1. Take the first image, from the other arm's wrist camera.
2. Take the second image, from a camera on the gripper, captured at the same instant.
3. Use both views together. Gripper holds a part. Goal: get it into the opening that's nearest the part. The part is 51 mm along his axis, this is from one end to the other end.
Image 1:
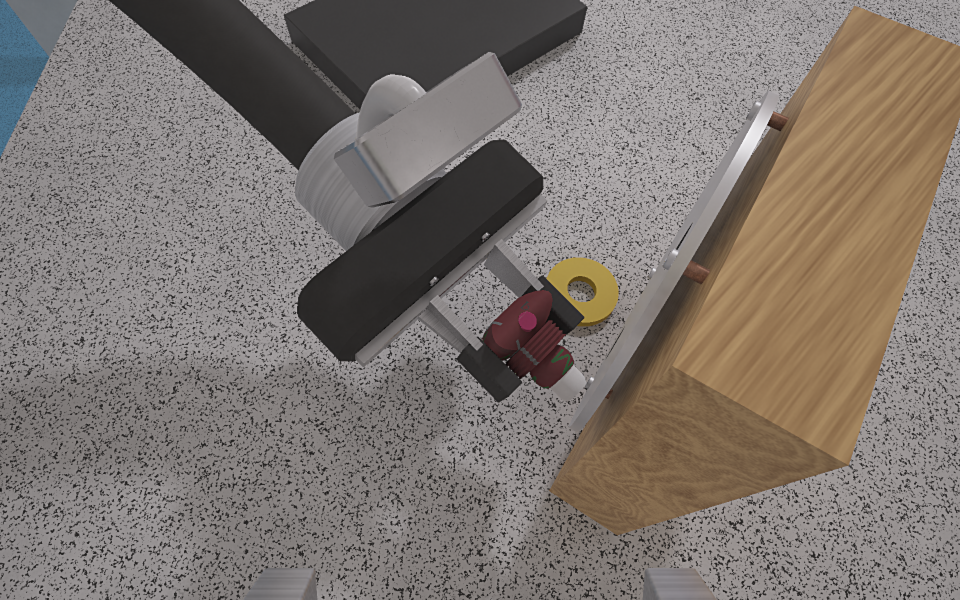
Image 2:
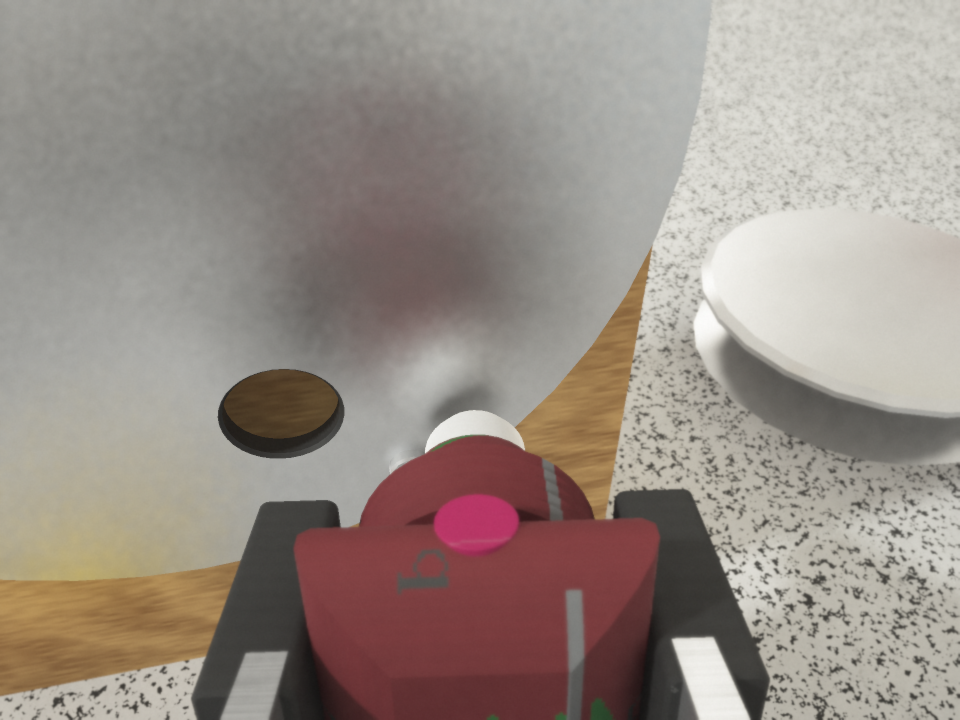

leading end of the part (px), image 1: (576, 391)
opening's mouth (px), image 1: (615, 342)
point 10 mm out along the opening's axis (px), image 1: (596, 332)
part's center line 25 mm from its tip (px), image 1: (538, 353)
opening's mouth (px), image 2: (282, 415)
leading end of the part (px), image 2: (474, 444)
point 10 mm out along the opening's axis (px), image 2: (284, 465)
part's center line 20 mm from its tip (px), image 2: (477, 528)
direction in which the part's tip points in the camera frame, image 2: [-0.02, -0.47, 0.88]
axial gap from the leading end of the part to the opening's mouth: 4.1 mm
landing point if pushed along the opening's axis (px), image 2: (469, 426)
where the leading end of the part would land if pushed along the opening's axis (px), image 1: (584, 396)

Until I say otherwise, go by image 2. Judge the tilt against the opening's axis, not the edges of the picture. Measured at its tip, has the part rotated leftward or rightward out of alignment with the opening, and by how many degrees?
Rightward, 10.4°

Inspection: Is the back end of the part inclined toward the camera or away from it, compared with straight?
The back end is inclined 13.1° toward the camera.

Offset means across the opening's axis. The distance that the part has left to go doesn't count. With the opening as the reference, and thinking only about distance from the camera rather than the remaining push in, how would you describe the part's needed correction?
Closer to the camera

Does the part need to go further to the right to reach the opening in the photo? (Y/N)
N

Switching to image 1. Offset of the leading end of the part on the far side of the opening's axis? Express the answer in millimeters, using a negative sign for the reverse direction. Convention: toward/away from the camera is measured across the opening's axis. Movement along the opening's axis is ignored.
-4.0

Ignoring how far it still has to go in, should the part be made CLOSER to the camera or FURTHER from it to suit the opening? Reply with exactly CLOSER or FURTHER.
FURTHER
